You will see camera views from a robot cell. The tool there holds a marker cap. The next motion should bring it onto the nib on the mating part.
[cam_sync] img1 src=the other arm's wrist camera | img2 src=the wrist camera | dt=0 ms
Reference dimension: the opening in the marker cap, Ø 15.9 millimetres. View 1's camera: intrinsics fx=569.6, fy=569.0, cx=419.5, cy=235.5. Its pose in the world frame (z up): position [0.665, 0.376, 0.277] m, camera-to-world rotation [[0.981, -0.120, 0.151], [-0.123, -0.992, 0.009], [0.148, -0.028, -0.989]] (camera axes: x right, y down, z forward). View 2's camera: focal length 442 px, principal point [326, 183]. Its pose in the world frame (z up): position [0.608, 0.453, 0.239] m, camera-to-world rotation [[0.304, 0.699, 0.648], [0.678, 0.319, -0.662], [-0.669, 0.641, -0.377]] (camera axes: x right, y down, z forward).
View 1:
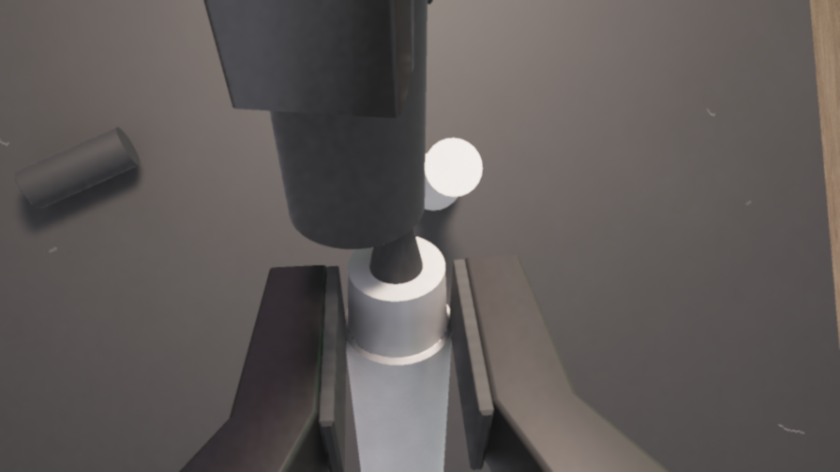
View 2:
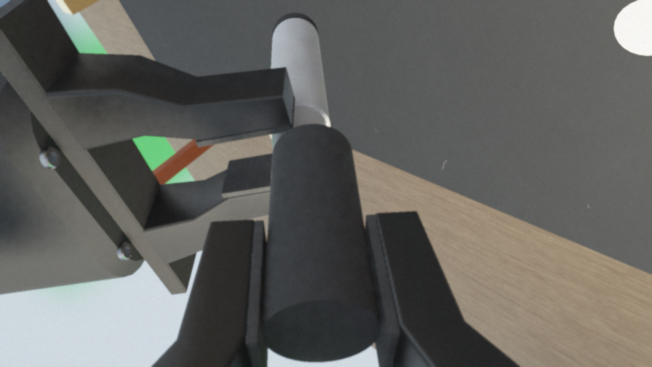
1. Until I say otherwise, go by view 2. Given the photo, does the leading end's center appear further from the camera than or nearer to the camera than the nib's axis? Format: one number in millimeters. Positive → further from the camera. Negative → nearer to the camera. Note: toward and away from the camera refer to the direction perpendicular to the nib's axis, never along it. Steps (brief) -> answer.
View 2: leading end at [312, 156], nib at [301, 173]
View 1: leading end at [357, 205], nib at [395, 224]
Let g be the gap along the axis, d the offset away from view 2's camera, and s the offset to the right in view 2
s ≈ 2.9 mm
In view 2 it looks -3.9 mm out along the axis: 0.65 g + 0.76 d - 0.02 s = -3.9
In view 1 it looks 2.8 mm out along the axis: 0.78 g - 0.09 d + 0.62 s = 2.8
Solving: g = 0.6 mm, d = -5.6 mm
=> -5.6
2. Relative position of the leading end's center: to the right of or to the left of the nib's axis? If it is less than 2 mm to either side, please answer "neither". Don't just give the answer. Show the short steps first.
Leading end at [312, 156], nib at [301, 173]
Gap along the axis ≈ 0.6 mm
Pushed straight on, it lands at [312, 154]
Its miss has a component of 12.2 px to the right
Scale that way ≈ 4.26 px/mm
Offset = 12.2 / 4.26 = 2.9 mm
=> right
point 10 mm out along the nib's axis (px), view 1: [393, 161]
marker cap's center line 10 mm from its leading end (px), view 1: [352, 142]
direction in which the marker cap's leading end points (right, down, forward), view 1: [0.00, 0.75, 0.66]
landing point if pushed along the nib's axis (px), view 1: [357, 209]
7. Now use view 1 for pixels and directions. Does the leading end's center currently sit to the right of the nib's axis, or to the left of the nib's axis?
left
